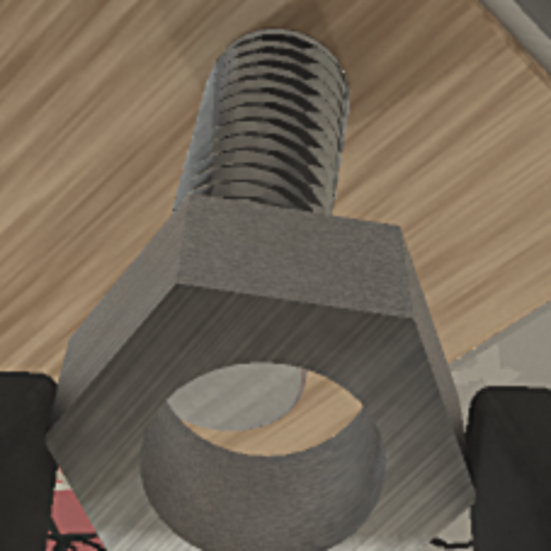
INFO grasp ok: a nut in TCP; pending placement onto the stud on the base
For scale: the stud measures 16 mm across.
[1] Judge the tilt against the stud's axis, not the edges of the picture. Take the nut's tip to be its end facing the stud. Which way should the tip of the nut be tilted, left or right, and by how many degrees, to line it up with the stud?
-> Right, 4 degrees
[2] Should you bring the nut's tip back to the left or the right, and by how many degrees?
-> The right, 4°
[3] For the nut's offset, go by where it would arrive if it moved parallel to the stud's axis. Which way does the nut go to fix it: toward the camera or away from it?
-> Away from the camera, 13.0 mm.
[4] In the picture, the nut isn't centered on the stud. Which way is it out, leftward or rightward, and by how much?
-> Rightward, 3.6 mm
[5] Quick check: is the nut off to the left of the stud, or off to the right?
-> It's off to the right.
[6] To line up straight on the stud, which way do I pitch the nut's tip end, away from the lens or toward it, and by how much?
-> Toward the lens, 13°
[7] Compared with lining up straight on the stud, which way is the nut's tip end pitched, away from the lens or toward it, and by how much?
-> Away from the lens, 13°
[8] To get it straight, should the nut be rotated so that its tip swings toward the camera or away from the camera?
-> Toward the camera
